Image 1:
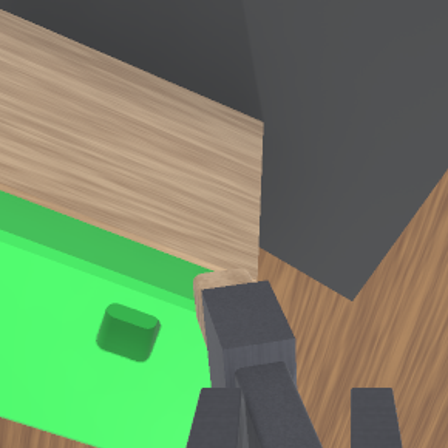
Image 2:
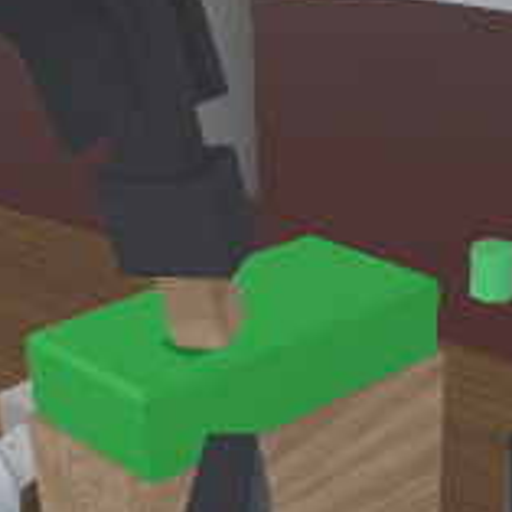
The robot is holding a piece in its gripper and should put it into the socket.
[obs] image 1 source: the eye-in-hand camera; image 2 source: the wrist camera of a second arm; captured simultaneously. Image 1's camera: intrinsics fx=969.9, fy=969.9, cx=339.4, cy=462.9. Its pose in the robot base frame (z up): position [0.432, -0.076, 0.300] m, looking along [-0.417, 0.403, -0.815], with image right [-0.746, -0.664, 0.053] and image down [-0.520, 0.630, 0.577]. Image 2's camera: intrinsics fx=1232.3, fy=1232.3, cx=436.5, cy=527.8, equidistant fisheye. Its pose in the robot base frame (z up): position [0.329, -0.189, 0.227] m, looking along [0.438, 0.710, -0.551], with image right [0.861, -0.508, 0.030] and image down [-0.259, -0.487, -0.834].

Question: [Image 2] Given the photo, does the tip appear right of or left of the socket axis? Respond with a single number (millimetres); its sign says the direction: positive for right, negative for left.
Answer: 2.5
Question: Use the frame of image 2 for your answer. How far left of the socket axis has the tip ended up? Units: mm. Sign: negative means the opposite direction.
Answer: -2.5
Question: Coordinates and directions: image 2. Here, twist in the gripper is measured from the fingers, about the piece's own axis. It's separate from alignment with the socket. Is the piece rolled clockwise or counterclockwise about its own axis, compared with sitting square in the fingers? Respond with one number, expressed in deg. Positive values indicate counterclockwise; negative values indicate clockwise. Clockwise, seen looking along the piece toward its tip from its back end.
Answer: -1
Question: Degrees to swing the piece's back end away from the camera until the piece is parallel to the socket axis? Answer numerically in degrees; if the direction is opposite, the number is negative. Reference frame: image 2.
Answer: 9
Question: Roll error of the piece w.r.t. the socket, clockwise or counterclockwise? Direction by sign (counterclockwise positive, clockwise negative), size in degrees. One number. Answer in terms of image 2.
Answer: 25
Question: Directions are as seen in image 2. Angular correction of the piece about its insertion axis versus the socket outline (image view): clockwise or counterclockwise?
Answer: clockwise
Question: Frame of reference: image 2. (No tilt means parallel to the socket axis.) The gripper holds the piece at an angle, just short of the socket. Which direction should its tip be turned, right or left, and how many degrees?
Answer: Left, 11 degrees
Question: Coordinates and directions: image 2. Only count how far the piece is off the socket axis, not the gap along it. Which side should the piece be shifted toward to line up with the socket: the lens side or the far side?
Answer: the far side
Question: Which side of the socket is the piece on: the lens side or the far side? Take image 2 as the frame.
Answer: the lens side
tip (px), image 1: (222, 295)
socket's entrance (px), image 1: (128, 333)
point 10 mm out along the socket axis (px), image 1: (121, 359)
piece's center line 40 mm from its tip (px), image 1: (275, 432)
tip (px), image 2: (209, 330)
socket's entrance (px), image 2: (196, 342)
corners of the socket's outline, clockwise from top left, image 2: (156, 342), (200, 325), (235, 341), (191, 359)
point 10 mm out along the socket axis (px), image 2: (192, 292)
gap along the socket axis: 12.8 mm
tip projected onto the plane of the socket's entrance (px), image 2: (213, 399)
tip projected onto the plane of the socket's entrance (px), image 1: (225, 264)
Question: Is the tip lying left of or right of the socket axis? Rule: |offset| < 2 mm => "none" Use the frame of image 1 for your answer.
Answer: right
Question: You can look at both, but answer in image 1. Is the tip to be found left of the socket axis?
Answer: no
